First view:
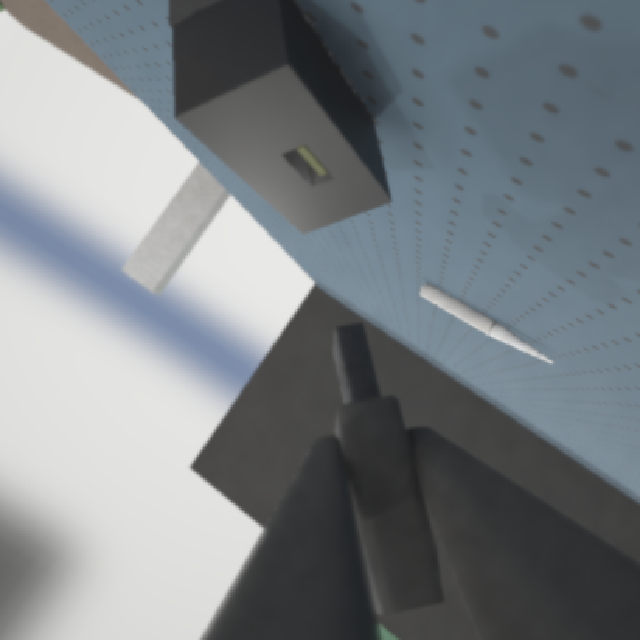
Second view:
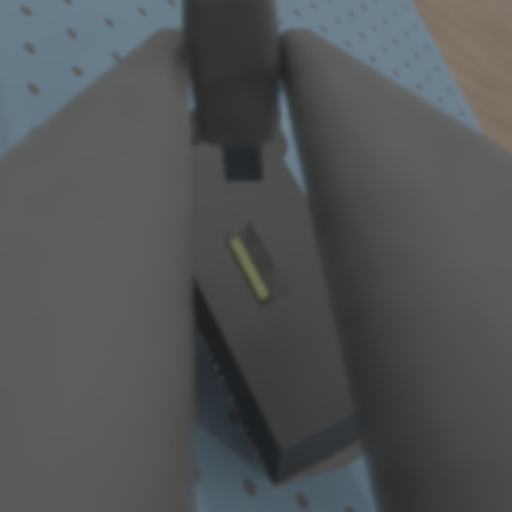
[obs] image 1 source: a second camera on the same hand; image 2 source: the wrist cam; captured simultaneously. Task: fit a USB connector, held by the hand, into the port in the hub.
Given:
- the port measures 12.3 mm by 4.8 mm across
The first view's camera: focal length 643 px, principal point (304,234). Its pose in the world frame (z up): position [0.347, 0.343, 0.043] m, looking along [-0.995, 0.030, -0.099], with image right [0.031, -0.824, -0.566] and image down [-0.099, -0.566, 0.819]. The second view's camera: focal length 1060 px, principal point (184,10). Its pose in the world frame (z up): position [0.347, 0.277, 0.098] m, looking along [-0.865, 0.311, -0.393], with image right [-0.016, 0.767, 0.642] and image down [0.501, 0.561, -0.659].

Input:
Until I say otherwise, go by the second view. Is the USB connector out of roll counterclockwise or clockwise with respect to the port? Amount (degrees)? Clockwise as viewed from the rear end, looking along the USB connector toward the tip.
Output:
Clockwise, 25 degrees
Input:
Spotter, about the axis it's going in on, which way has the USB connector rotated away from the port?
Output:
Clockwise
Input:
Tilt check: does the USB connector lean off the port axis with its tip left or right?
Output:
Right
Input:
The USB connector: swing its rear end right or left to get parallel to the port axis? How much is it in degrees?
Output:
Right, 4 degrees
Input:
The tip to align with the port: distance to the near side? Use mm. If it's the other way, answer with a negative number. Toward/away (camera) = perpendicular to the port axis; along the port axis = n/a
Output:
3
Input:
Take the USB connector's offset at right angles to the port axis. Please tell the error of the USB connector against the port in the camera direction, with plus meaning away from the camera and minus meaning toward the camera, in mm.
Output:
+3 mm
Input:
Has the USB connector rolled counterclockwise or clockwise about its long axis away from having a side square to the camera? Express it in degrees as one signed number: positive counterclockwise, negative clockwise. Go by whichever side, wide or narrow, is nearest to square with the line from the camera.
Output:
-3
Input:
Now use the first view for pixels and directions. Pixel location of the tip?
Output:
(347,337)
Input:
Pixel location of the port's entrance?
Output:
(308,167)
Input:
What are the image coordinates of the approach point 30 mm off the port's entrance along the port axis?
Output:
(332,320)
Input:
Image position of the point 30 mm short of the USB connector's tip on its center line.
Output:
(393,541)
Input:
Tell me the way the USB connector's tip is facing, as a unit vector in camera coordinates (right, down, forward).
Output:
[-0.18, -0.86, 0.48]
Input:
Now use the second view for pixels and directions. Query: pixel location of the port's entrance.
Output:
(255,262)
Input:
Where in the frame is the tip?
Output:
(243,138)
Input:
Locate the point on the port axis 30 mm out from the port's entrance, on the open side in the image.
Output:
(262,168)
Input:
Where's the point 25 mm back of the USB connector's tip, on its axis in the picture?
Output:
(232,17)
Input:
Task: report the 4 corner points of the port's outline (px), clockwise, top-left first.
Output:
(221,233), (250,220), (290,293), (260,307)
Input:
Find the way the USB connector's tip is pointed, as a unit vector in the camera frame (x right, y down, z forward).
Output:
[0.09, 0.59, 0.80]
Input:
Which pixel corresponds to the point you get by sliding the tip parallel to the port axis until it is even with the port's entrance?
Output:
(238,242)
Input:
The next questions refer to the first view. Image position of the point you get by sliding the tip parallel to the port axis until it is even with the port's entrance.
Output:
(320,175)
